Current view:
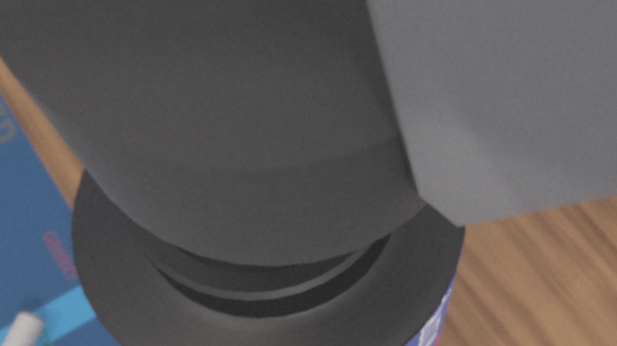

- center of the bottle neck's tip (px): [259, 167]
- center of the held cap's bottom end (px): [276, 78]
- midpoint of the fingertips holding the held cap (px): [268, 16]
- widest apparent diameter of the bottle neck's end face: 271 px
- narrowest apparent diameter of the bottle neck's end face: 231 px
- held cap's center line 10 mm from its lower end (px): [269, 32]
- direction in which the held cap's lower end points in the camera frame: [-0.08, 0.30, 0.95]
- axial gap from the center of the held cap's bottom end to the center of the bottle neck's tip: 26.4 mm
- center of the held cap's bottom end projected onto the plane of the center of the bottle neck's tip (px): [298, 173]
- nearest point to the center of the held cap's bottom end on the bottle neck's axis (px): [228, 70]
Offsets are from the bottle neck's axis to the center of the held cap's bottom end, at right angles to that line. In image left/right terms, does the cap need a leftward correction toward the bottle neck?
Yes
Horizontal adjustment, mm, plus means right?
-6.3 mm
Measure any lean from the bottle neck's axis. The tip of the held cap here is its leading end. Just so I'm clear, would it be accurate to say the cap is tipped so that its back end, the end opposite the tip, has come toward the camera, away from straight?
Yes
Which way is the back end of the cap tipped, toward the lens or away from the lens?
Toward the lens
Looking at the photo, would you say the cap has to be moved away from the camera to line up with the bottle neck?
Yes
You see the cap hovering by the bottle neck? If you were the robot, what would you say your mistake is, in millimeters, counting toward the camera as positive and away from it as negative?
+3.1 mm
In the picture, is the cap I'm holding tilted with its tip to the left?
Yes
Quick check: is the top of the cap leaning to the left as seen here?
No.
